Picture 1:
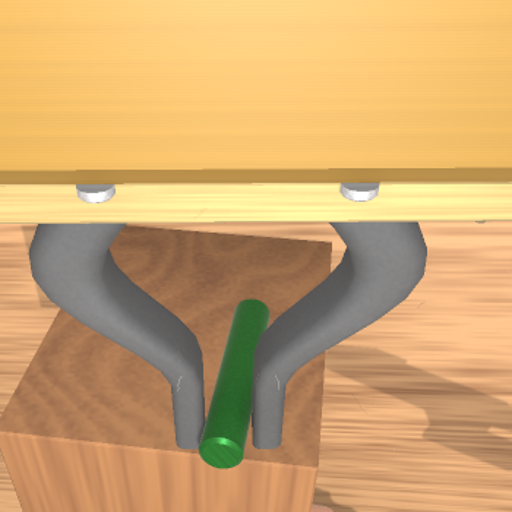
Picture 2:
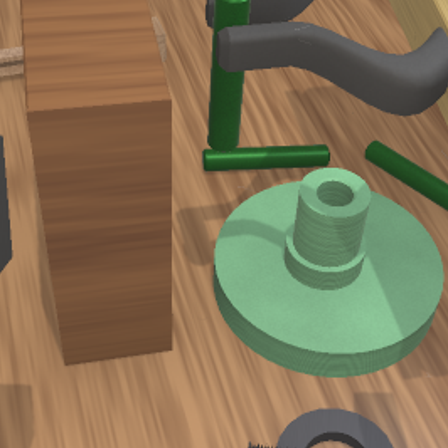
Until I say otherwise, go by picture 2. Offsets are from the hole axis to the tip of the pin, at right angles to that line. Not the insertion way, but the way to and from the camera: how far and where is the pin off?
10.2 mm too close to the camera

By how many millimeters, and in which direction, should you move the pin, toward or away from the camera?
10.2 mm away from the camera

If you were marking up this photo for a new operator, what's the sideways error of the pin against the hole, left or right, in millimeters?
Left, 33.3 mm

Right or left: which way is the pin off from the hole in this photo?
It's off to the left.

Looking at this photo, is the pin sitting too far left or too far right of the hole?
It's sitting too far left.
